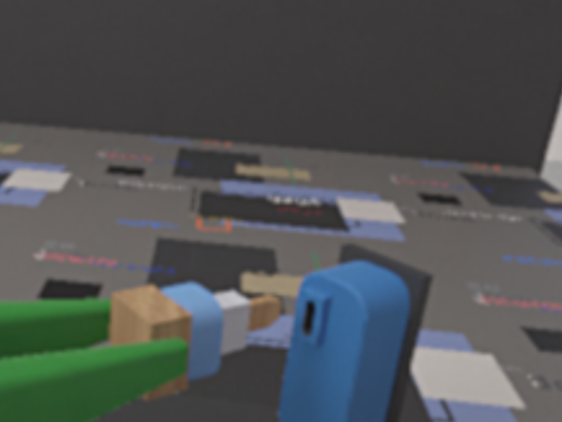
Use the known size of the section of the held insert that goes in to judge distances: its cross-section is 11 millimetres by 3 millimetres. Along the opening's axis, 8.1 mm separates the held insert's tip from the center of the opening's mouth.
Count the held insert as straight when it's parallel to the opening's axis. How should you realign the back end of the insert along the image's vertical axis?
Tilt it down
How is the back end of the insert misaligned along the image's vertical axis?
Tilted up
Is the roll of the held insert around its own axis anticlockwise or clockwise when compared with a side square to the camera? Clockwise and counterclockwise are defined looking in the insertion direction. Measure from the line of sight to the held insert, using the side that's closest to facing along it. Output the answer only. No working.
clockwise
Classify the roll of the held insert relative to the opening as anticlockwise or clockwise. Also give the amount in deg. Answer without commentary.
0.0 degrees
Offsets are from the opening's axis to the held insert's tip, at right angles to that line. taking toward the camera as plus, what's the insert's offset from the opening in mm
-3.4 mm
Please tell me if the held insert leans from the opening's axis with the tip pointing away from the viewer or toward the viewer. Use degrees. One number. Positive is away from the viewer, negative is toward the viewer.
-5.7
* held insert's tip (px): (278, 309)
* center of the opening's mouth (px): (308, 318)
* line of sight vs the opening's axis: 44.2 degrees
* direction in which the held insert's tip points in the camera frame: [0.86, -0.18, 0.47]
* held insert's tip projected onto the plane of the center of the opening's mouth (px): (296, 304)
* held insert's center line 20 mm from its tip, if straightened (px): (232, 322)
